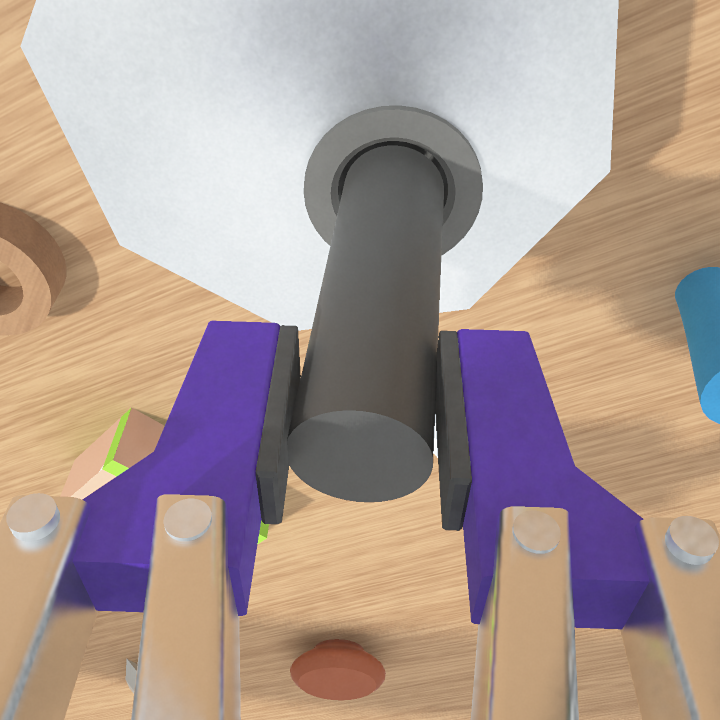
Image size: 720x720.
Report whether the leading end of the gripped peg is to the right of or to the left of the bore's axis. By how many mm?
0 mm
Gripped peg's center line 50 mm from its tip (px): [367, 395]
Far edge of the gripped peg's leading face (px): [394, 232]
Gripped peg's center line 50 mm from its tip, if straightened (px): [395, 389]
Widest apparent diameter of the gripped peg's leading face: 100 px
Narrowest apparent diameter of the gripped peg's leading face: 87 px
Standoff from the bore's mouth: 1 mm
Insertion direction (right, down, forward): [0.03, -0.69, 0.73]
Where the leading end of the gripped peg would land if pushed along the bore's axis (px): [393, 188]

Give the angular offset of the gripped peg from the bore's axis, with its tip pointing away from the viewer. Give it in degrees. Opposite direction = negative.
-1
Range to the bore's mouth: 13.5 cm
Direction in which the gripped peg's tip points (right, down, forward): [0.10, -0.70, 0.70]
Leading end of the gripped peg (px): [393, 191]
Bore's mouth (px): [392, 195]
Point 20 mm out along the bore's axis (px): [393, 259]

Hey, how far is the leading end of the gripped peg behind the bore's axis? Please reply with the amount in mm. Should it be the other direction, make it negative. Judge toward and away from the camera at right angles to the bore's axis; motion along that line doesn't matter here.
-1
